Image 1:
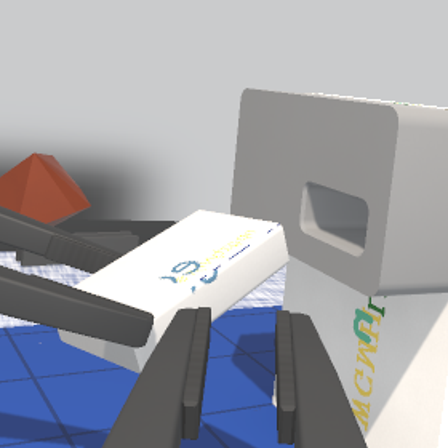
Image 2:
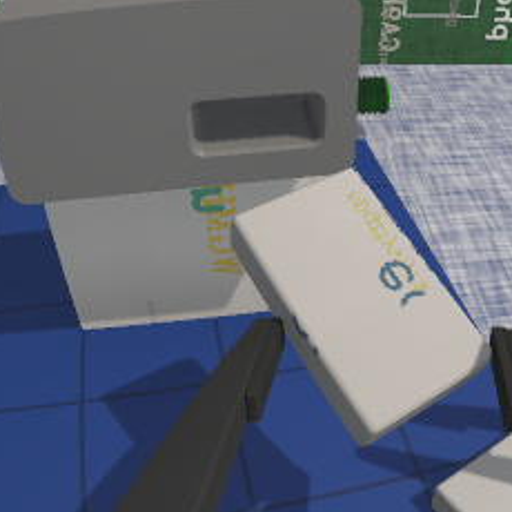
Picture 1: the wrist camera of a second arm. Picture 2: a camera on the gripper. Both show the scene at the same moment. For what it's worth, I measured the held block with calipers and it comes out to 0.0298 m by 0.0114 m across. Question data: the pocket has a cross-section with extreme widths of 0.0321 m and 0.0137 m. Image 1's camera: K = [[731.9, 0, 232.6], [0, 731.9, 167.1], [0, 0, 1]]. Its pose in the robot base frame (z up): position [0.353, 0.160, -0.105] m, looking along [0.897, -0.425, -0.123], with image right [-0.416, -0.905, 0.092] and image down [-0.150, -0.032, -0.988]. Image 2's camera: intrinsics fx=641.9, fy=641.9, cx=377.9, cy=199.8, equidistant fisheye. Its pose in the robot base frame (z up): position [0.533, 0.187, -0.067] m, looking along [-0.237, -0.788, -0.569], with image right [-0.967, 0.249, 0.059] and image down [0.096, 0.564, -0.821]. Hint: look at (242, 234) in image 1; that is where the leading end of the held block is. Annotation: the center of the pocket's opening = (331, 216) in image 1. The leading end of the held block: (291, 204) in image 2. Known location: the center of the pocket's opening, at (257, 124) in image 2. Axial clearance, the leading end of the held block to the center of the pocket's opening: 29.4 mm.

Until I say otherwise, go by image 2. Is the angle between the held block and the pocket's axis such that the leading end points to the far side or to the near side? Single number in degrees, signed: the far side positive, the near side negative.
-25
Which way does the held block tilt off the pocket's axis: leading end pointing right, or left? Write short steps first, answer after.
Leading end at (291, 204)
50 mm back along its center line: (430, 402)
If it were straight, that would be at (340, 390)
The difference has a component of 93.6 px right
At about 5.88 px/mm, that's 93.6 / 5.88 = 15.9 mm
Its tail end leans asin(15.9 / 50) = 19° that way, so its leading end points left
=> left
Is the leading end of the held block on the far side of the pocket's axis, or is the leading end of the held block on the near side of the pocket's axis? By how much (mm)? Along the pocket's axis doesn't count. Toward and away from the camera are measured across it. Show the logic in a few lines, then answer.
Image 2: leading end at (291, 204), pocket at (257, 124)
Image 1: leading end at (242, 234), pocket at (331, 216)
Let g be the gap along the axis, d the offset away from image 2's camera, and s the offset to the right in image 2
s ≈ 3.7 mm
In image 2 it looks 17.8 mm out along the axis: 0.47 g + 0.88 d - 0.02 s = 17.8
In image 1 it looks 22.8 mm out along the axis: 0.84 g + 0.03 d - 0.54 s = 22.8
Solving: g = 29.4 mm, d = 4.6 mm
=> far side, 4.6 mm
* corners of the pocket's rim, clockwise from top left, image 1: (305, 183), (367, 204), (361, 255), (300, 227)
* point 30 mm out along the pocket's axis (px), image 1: (234, 216)
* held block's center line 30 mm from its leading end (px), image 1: (159, 291)
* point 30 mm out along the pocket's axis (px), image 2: (270, 192)
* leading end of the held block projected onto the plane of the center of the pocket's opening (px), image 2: (275, 137)
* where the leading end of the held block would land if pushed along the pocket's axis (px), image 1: (338, 233)
